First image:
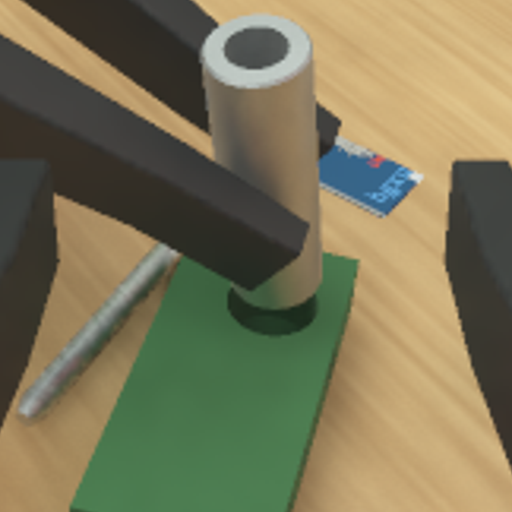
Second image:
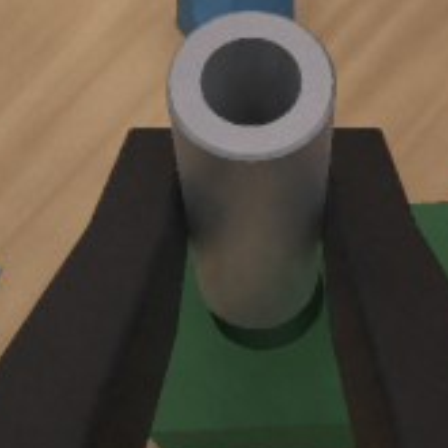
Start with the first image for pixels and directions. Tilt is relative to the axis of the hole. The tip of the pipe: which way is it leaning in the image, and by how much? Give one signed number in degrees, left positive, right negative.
-7°
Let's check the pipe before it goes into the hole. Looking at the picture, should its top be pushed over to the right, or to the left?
Right
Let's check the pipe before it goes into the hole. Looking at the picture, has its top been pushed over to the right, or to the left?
Left
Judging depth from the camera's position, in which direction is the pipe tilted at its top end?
Toward the camera's position
